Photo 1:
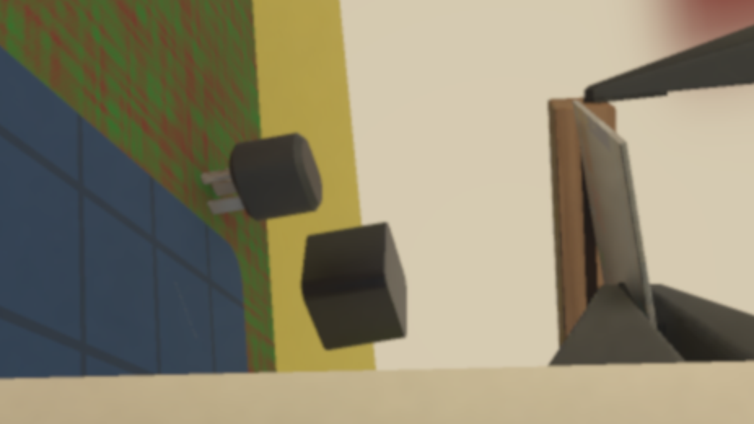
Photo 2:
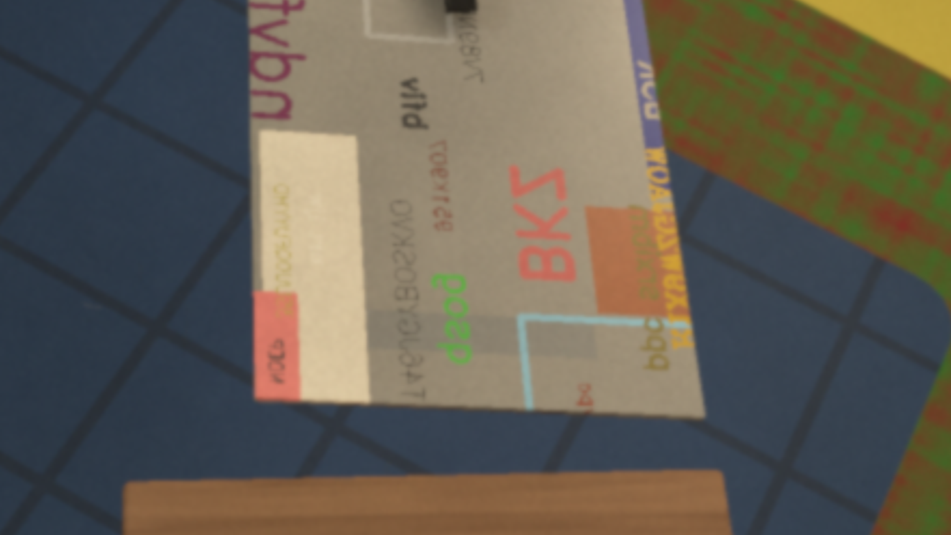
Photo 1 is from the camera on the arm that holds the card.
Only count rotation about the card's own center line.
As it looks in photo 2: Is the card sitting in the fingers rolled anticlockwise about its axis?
No

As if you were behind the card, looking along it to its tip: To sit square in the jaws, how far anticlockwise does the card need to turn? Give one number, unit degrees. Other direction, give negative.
-9

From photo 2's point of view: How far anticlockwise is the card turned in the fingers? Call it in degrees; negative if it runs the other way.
-9

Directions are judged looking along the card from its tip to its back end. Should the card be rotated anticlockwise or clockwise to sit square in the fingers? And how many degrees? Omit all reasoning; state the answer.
Anticlockwise, 9°
